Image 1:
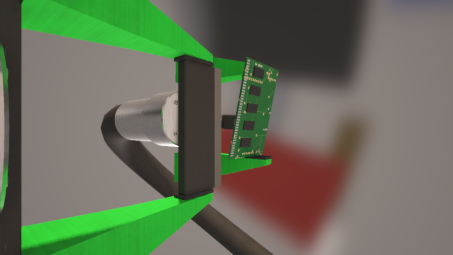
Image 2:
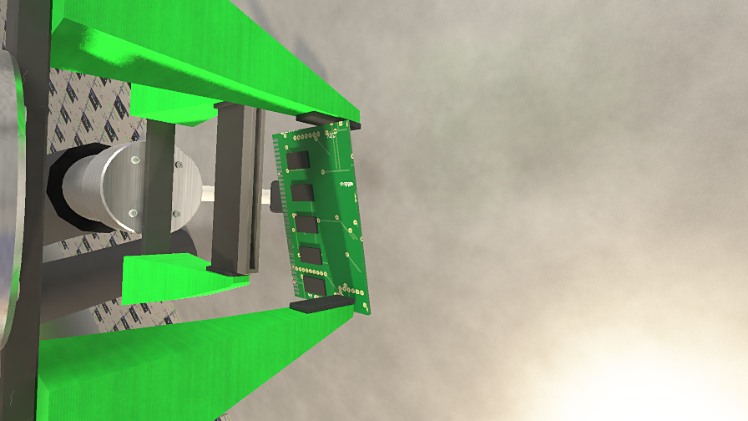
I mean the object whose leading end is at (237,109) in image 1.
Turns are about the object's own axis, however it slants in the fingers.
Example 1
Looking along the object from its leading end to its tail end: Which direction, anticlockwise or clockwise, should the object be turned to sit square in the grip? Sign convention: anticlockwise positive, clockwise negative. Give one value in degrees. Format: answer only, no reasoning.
12
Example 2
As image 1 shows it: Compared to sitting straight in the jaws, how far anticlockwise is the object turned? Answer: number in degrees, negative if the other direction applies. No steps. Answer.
-12
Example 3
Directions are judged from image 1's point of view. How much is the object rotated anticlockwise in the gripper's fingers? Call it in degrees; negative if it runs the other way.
-12
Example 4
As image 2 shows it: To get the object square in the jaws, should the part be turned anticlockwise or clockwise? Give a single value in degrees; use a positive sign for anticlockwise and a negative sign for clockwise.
-12
